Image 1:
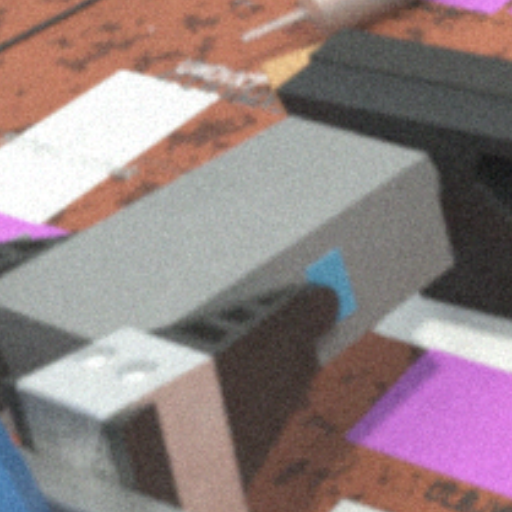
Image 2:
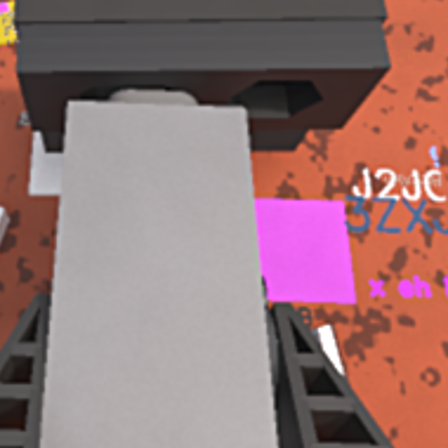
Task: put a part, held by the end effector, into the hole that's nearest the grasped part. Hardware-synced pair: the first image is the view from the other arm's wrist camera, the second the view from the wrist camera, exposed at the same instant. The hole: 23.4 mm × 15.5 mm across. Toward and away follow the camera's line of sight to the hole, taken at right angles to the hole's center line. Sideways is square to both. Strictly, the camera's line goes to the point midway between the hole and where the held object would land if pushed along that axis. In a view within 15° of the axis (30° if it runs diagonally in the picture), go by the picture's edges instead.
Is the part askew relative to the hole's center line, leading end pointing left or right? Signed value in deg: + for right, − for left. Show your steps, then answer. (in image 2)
Leading end at [151, 106]
50 mm back along its center line: [151, 329]
If it were straight, that would be at [160, 336]
The difference has a component of 9.4 px left
At about 5.27 px/mm, that's 9.4 / 5.27 = 1.8 mm
Its rear end leans asin(1.8 / 50) = 2° that way, so its leading end points right
=> 2
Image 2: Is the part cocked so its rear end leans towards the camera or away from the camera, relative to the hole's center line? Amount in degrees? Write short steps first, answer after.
If it were straight, the part would be seen about 64° from end-on
It's seen about 56° from end-on
Its rear end leans 64 - 56 = 8° towards the camera, so its leading end points away from the camera
=> 8 degrees towards
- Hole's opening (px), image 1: [388, 163]
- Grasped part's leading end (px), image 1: [403, 170]
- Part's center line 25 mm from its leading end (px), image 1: [311, 231]
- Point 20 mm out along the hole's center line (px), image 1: [323, 221]
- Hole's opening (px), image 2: [129, 101]
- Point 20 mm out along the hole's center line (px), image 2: [131, 185]
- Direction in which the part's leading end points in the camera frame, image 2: [0.05, -0.84, 0.54]
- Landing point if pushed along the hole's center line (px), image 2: [151, 101]
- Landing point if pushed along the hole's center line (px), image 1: [407, 167]
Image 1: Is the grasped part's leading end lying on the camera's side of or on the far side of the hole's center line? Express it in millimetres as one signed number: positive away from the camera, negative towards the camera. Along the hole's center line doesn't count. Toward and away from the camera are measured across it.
-3.9
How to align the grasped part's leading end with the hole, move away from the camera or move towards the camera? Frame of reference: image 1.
Away
